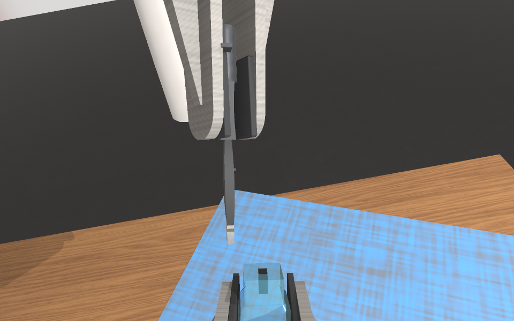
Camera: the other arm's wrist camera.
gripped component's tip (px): (230, 242)
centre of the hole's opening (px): (262, 271)
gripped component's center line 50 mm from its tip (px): (224, 45)
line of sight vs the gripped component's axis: 73°
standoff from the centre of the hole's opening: 7.8 mm
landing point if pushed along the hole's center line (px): (231, 272)
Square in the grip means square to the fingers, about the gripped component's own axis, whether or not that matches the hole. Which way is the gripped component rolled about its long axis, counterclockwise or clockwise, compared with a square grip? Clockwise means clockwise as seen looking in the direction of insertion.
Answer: clockwise
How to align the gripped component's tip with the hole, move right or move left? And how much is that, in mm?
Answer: right, 8.1 mm
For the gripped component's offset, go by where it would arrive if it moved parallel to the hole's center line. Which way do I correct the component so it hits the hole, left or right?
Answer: right
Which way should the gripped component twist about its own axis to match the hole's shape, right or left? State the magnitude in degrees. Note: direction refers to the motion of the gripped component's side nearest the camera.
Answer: Unclear from this view: probably between 14° left and 19° right. A closer look or another angle would help.
